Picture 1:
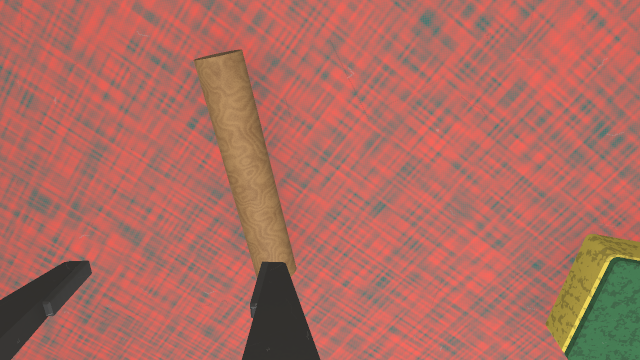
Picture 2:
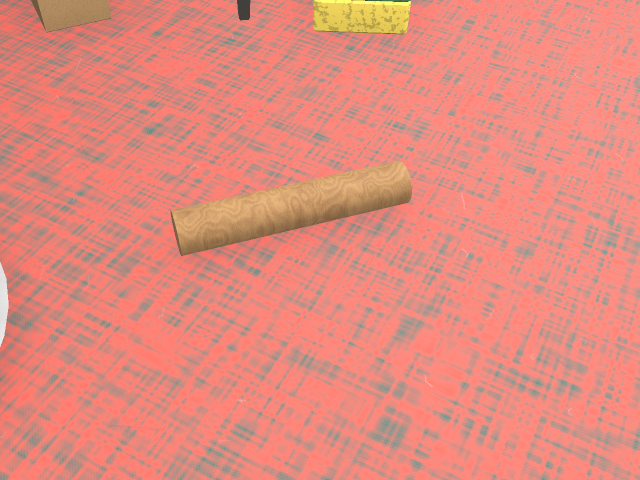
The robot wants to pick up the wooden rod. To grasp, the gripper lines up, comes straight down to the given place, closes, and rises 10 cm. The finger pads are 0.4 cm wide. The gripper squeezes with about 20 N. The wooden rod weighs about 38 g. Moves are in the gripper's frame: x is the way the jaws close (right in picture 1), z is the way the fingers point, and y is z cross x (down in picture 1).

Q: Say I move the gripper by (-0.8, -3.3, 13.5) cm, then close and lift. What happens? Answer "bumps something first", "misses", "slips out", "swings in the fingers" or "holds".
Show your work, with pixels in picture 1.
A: Open fingertips: (195, 72) and (283, 70)
Their height above the table: 0.6 cm
Way in: clear.
The fingers overlap it by 1.9 cm from their tips.
Width at the pads: 2.5 cm
Once gripped, the pads press on it about 5° from head-on.
Weight: about 38 g
Center of mass: (250, 173), 5.6 cm horizontally from the middle of where it's gripped
The pads can hold that.
Answer: holds

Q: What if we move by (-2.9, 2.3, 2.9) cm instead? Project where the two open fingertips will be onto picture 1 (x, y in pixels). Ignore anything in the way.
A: (67, 275) and (198, 275)

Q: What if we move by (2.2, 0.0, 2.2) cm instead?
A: (195, 227) and (343, 228)

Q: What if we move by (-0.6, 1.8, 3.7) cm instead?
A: (135, 251) and (263, 251)

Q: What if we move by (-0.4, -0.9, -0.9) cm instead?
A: (49, 257) and (239, 257)

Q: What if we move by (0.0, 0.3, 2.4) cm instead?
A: (131, 233) and (274, 233)

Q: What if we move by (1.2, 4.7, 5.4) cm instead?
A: (208, 290) and (318, 291)
